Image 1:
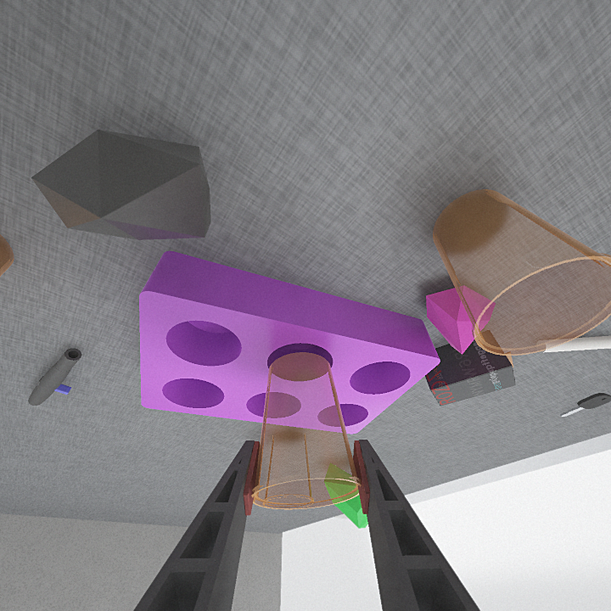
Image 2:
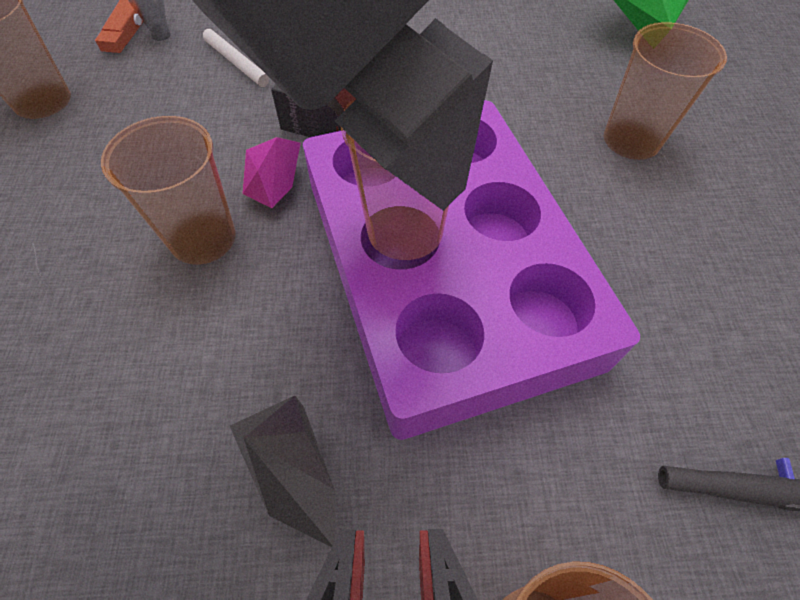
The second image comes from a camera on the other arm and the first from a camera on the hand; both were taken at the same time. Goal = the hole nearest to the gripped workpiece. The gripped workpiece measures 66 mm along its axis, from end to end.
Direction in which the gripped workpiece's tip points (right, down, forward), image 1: [-0.08, -0.70, 0.71]
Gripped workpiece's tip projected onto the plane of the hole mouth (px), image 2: (405, 234)
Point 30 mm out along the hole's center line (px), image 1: (300, 410)
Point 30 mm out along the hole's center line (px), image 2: (401, 195)
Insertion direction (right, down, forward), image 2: [-0.01, 0.51, 0.86]
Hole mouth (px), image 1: (300, 363)

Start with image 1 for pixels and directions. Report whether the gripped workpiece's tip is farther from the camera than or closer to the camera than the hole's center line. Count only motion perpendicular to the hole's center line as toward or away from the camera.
Farther
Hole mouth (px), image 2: (400, 236)
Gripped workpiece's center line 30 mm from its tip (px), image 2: (405, 186)
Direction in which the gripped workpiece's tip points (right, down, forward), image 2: [0.01, 0.53, 0.85]
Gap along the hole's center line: 3.3 mm

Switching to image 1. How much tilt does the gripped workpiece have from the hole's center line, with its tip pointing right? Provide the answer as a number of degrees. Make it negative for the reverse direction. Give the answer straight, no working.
-2.3

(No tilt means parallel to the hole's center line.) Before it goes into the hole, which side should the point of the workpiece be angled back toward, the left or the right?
It should be angled back toward the right.

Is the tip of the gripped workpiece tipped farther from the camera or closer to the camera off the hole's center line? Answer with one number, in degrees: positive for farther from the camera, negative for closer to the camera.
0.0
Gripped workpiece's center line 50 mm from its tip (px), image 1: (305, 458)
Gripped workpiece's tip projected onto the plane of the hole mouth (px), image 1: (299, 366)
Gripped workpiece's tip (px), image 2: (405, 229)
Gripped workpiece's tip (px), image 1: (299, 371)
